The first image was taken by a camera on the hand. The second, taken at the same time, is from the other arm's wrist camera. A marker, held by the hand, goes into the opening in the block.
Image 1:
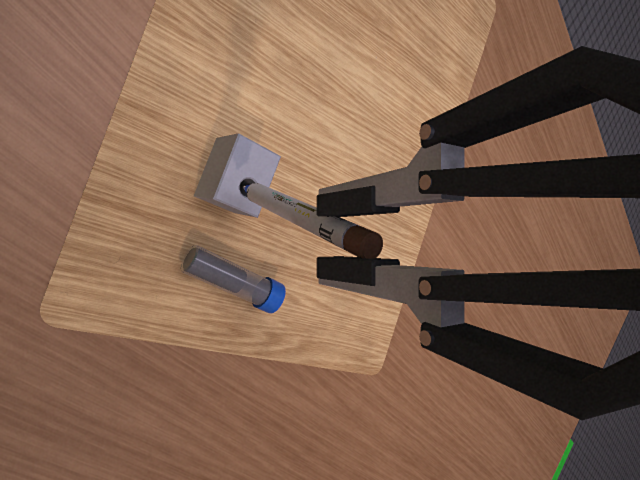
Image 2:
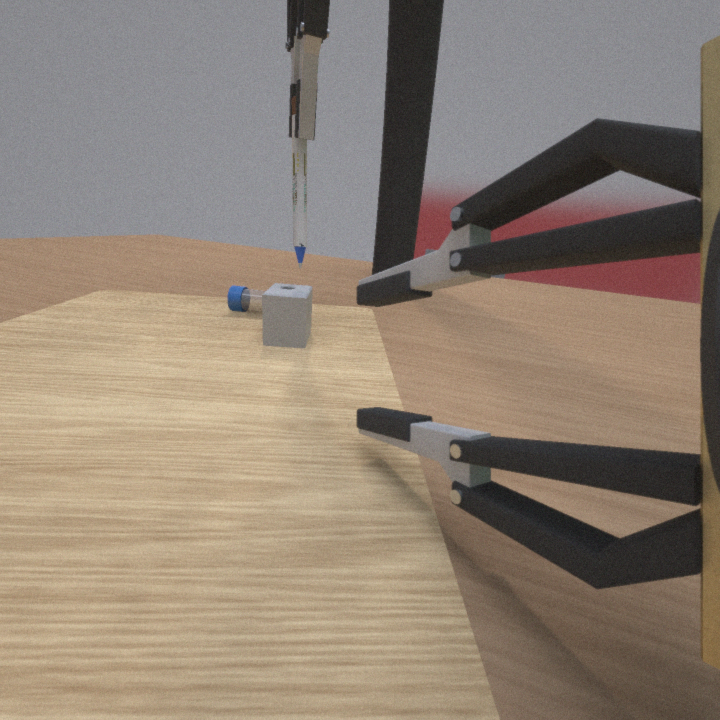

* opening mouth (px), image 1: [248, 187]
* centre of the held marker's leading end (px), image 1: [244, 187]
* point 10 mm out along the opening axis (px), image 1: [255, 188]
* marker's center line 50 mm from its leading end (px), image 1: [280, 204]
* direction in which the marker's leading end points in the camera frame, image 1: [-0.54, -0.29, 0.79]
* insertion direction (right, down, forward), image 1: [-0.56, -0.13, 0.82]
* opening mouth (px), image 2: [287, 287]
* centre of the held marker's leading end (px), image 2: [300, 268]
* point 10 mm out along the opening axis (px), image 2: [287, 275]
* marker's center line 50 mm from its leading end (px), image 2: [299, 205]
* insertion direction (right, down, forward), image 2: [-0.08, 0.93, 0.37]
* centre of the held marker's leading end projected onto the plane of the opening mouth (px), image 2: [299, 287]
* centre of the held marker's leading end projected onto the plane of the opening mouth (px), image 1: [234, 186]
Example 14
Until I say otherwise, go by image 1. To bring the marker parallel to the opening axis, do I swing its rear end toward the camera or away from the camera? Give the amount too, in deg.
0°
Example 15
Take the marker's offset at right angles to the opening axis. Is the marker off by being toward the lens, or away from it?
Toward the lens, 10.6 mm.
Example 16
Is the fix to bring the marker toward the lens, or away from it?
Away from the lens, 10.6 mm.
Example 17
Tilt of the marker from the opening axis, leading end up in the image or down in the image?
up
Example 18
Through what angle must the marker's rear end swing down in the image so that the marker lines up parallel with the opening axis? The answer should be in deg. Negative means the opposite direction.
-9
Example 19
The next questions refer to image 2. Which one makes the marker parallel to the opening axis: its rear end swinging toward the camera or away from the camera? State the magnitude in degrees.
toward, 9°
